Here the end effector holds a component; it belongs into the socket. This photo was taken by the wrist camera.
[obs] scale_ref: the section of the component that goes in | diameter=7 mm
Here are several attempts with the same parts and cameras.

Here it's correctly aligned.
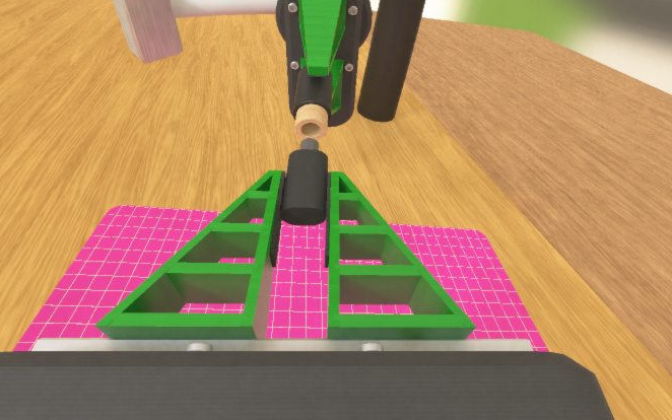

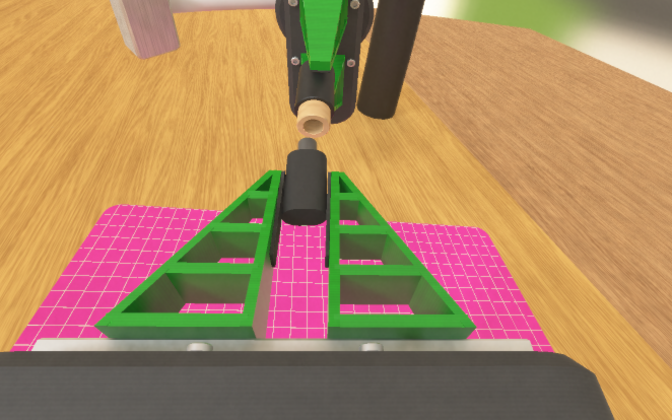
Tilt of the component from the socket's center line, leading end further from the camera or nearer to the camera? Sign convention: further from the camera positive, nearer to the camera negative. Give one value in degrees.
-1

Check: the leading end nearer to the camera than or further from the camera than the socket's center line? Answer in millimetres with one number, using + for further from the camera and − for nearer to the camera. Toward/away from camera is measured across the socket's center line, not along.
+3.8

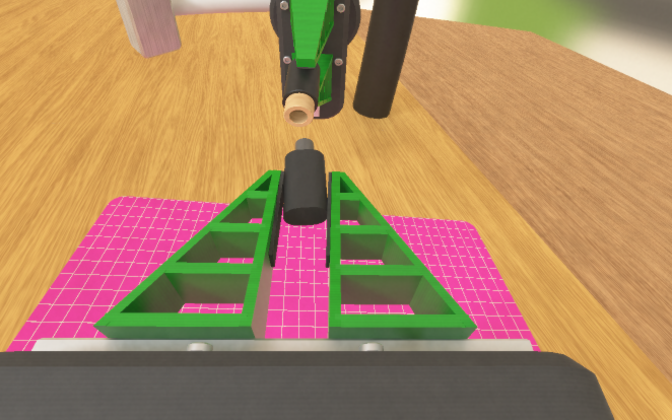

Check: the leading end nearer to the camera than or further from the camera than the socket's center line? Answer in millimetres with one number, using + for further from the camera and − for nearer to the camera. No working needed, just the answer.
-5.6

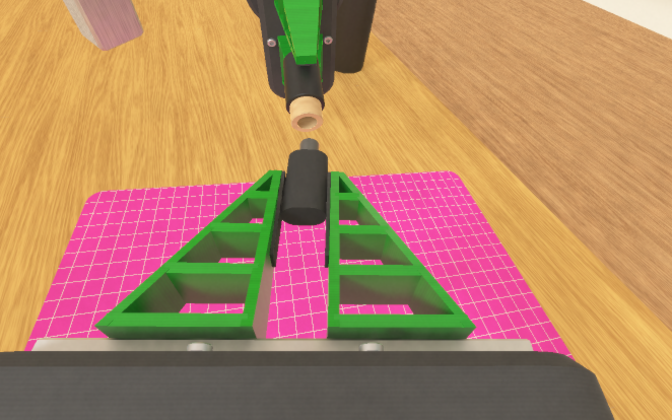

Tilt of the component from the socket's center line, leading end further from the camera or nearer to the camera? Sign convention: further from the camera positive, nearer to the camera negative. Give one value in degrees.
+9

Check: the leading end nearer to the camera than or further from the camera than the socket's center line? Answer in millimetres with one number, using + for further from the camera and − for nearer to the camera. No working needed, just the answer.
+0.1

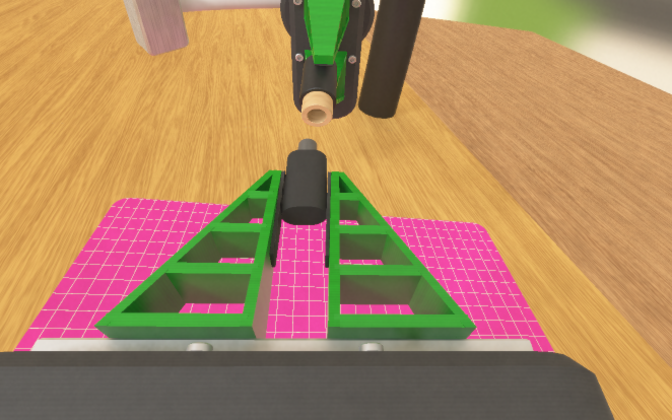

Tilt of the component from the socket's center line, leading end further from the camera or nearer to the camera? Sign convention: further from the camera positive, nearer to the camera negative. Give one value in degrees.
+1

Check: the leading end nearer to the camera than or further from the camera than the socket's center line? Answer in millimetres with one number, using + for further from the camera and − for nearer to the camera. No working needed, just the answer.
+1.2

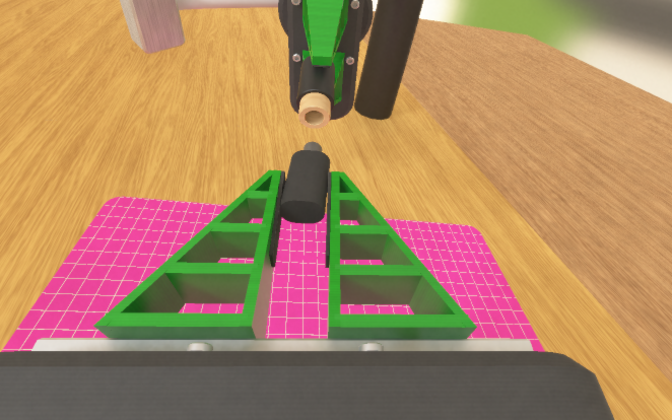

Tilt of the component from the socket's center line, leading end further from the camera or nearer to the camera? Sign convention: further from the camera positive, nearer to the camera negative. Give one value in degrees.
+8

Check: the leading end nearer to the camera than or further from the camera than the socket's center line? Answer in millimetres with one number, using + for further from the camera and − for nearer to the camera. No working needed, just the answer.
+3.3
